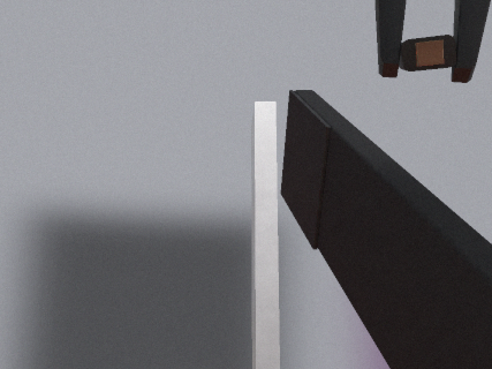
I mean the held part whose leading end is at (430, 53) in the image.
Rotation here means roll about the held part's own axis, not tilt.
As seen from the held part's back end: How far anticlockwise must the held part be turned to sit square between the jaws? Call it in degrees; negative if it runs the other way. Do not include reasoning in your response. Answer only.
10.5
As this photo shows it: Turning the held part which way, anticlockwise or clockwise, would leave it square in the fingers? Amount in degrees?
clockwise, 10.5 degrees
